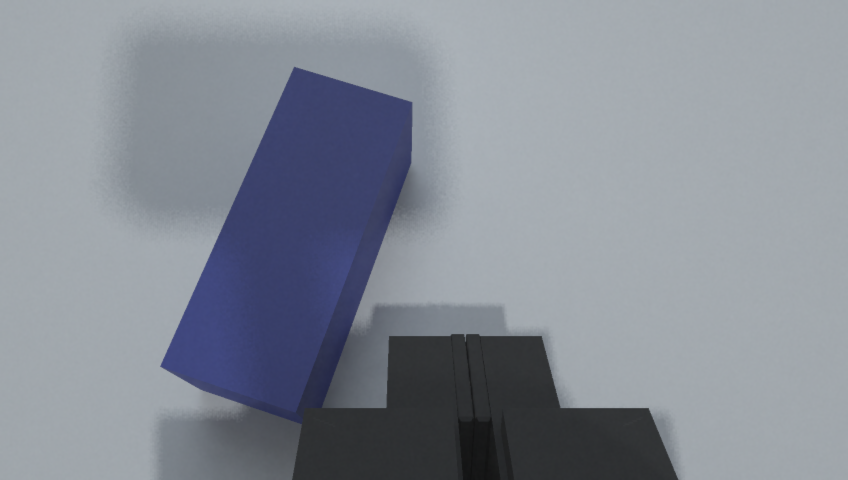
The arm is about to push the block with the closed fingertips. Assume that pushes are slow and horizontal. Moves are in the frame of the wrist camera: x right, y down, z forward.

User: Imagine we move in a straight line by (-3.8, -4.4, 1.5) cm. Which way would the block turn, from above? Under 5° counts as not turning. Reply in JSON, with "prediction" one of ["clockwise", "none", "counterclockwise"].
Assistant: {"prediction": "counterclockwise"}

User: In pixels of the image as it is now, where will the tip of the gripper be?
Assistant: (264, 134)

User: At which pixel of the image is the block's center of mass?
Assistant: (304, 249)

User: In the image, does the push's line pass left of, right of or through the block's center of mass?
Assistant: Right of it
